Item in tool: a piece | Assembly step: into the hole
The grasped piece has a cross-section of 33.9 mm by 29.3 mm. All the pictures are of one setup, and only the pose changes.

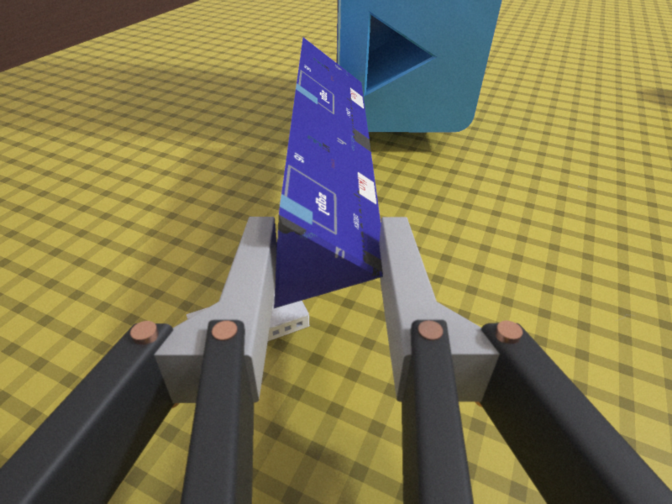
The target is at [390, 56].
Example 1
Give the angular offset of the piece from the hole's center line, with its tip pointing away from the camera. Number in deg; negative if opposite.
0.0
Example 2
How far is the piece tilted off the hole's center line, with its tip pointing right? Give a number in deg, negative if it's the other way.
0.0
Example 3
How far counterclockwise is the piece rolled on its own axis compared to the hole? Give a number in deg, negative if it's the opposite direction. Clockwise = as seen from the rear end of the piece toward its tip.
-6.6
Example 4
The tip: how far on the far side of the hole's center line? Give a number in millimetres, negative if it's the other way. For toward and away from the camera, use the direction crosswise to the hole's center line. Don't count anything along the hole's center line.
3.5
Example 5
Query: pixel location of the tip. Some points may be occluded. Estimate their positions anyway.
[320, 76]
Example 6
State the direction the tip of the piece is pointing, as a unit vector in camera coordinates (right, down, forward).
[-0.01, -0.68, 0.74]

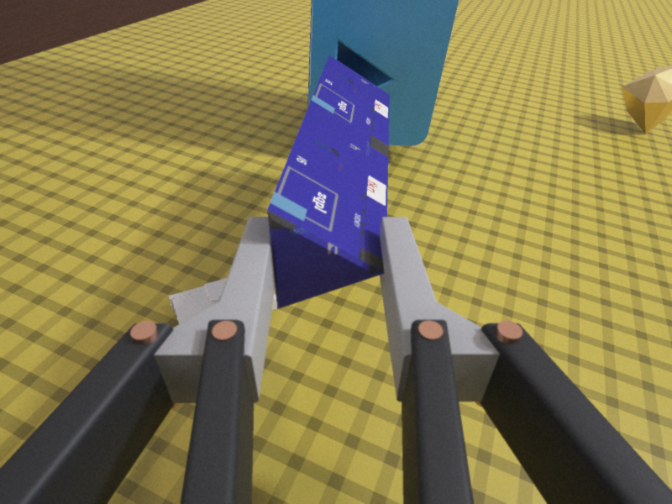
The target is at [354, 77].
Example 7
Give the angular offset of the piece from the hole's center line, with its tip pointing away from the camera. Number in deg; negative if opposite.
4.3
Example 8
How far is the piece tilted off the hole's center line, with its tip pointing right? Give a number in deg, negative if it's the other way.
7.6
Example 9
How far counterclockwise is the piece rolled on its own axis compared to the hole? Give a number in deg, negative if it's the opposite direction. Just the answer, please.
3.5
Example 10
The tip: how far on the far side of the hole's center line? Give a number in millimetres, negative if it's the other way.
-2.9
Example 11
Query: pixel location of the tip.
[349, 91]
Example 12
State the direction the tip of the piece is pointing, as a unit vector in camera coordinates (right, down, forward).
[0.10, -0.63, 0.77]

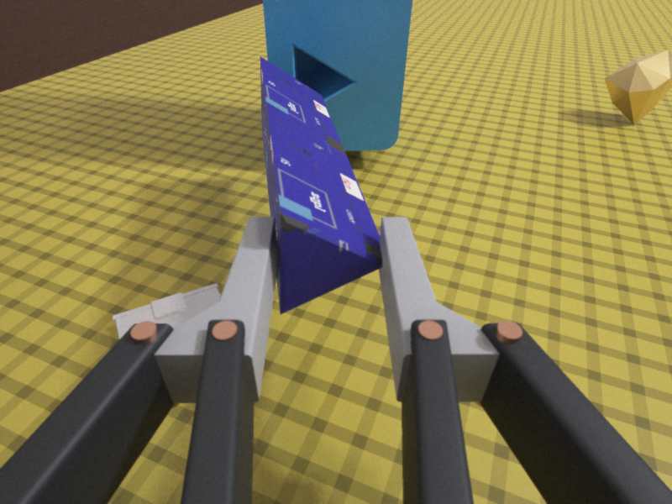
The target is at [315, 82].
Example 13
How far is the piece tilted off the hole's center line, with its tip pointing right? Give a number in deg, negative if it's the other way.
-6.5
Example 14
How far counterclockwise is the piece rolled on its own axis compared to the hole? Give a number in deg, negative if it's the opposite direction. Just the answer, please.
-4.1
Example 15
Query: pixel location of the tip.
[281, 93]
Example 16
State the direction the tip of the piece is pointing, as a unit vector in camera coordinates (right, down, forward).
[-0.17, -0.62, 0.77]

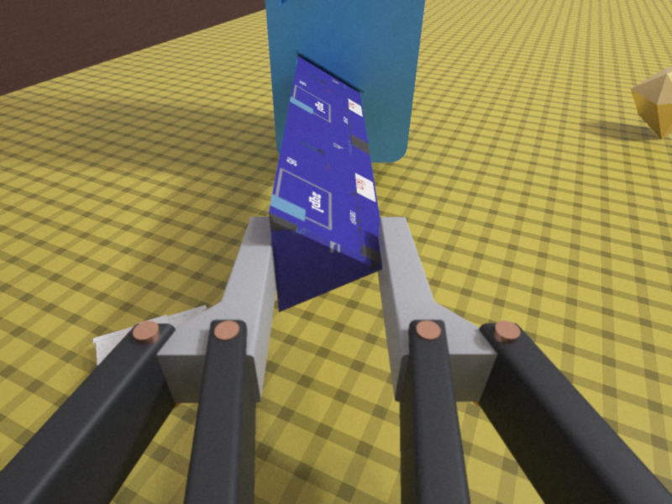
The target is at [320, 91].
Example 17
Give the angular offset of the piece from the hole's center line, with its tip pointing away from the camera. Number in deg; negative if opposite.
0.0
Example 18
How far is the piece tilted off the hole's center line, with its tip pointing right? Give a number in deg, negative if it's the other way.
0.0
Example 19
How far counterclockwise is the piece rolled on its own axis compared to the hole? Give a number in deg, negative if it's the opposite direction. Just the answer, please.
0.0
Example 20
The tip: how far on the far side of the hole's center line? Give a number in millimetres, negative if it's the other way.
0.0
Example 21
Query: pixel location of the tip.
[320, 92]
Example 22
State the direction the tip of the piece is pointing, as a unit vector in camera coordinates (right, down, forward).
[-0.01, -0.63, 0.78]

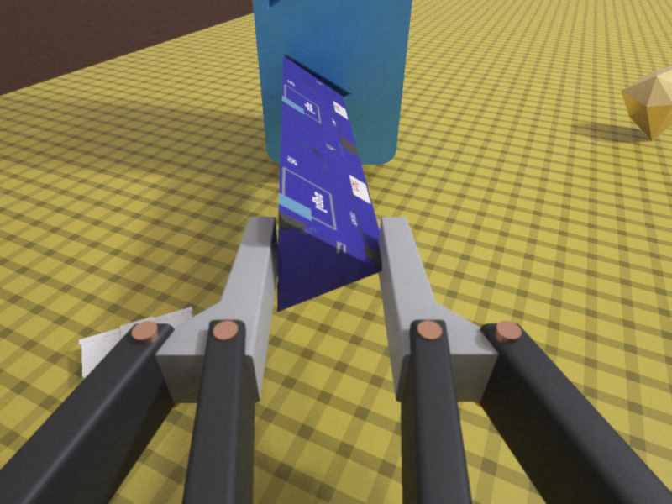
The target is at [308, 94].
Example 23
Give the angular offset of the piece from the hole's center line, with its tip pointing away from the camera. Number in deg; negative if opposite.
0.7
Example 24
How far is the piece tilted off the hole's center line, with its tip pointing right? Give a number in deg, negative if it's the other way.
-4.0
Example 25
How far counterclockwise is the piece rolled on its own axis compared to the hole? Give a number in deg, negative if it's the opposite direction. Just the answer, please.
-4.7
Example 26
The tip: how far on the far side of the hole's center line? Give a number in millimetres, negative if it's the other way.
-0.8
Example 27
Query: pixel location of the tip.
[302, 93]
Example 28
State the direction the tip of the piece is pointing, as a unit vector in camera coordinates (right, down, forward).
[-0.08, -0.62, 0.78]

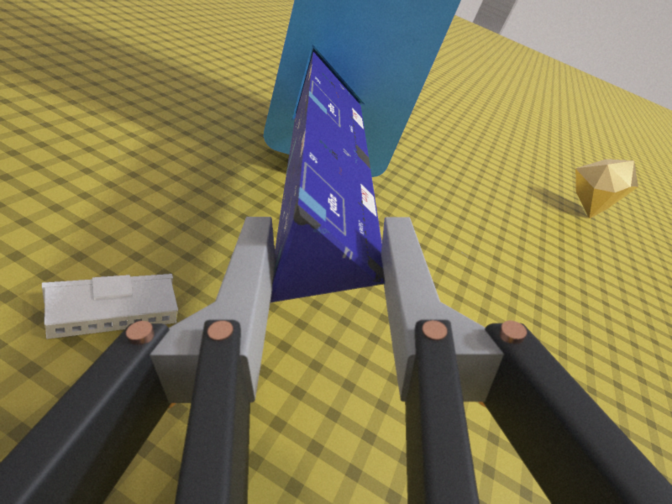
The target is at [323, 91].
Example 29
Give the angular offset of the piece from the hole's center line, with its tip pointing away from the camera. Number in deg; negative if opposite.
0.0
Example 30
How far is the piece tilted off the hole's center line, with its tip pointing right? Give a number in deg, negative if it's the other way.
0.0
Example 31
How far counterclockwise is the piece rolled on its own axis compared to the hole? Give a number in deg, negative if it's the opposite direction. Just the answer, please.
0.0
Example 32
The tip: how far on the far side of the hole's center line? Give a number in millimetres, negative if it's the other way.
-0.1
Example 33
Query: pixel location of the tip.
[322, 92]
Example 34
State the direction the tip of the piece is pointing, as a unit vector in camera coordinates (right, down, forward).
[-0.01, -0.63, 0.78]

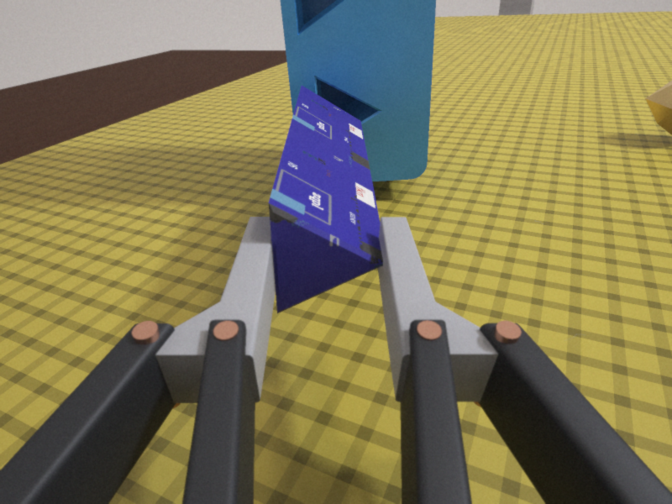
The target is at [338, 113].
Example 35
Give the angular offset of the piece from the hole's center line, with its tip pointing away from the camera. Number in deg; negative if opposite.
0.0
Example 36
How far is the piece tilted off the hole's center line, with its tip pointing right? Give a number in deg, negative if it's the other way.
0.0
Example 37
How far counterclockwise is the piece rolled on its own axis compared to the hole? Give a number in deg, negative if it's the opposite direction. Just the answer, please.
-4.0
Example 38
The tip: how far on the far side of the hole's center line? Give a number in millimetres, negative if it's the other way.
2.7
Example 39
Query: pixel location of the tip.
[322, 119]
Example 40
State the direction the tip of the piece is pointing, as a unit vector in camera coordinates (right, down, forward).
[-0.01, -0.54, 0.84]

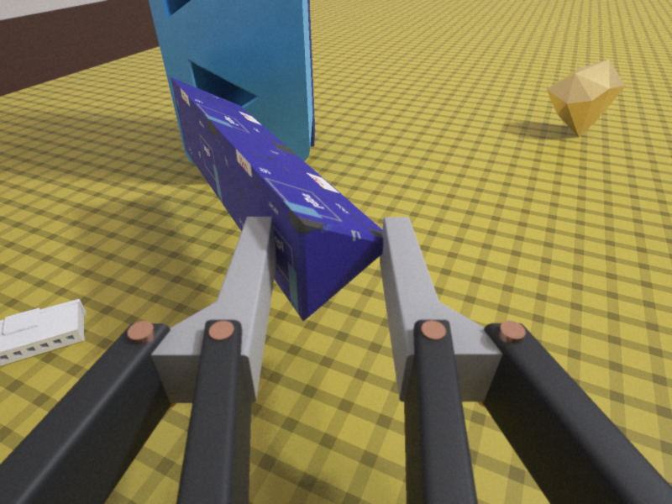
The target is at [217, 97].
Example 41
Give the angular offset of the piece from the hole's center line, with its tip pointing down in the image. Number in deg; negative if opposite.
0.6
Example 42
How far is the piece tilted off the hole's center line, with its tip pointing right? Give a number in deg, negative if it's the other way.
-28.5
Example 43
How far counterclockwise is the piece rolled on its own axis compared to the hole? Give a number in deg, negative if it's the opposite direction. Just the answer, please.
-1.4
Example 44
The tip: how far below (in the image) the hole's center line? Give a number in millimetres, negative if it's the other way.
-2.1
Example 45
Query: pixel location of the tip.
[199, 111]
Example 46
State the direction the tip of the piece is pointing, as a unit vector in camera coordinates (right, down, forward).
[-0.49, -0.52, 0.70]
